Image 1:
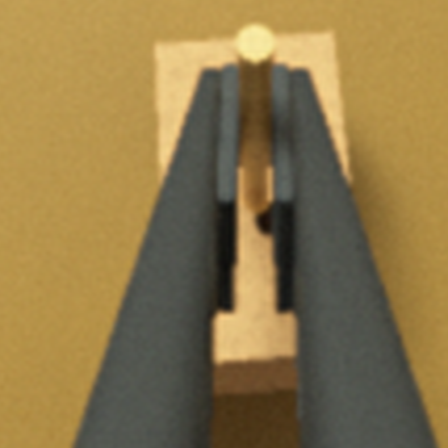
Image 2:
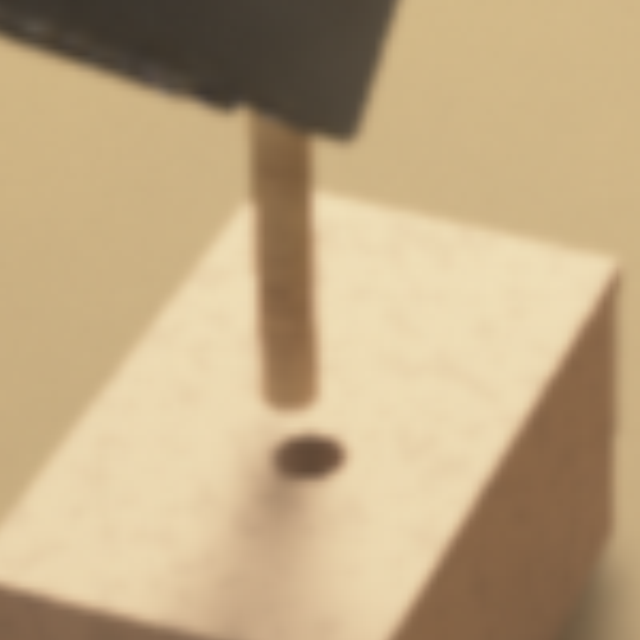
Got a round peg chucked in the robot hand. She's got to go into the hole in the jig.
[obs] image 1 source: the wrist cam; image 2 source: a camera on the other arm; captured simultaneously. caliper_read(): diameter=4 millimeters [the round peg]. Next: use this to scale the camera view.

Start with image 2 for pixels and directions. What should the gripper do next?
Move the round peg 1.1 mm right and 2.9 mm to the near side. Then guide it straight in.
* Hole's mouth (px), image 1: [271, 219]
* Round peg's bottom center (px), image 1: [255, 199]
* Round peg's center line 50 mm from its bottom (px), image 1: [255, 68]
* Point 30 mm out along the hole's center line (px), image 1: [274, 152]
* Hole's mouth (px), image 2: [309, 456]
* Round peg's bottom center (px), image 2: [290, 394]
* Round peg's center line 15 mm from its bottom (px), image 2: [282, 209]
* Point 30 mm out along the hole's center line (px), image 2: [294, 78]
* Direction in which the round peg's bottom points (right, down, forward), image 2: [-0.01, 0.80, 0.60]
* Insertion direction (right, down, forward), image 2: [-0.01, 0.80, 0.60]
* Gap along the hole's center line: 3.0 mm
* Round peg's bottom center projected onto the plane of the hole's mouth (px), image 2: [291, 430]
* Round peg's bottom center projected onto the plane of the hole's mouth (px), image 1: [255, 205]
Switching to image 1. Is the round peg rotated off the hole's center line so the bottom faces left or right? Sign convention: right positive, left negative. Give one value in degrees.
0
